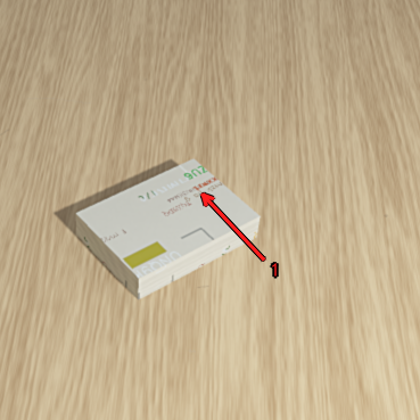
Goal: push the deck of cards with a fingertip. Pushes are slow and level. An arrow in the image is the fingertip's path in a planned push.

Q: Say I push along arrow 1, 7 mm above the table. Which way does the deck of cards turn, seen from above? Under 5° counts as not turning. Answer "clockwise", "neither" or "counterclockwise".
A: counterclockwise
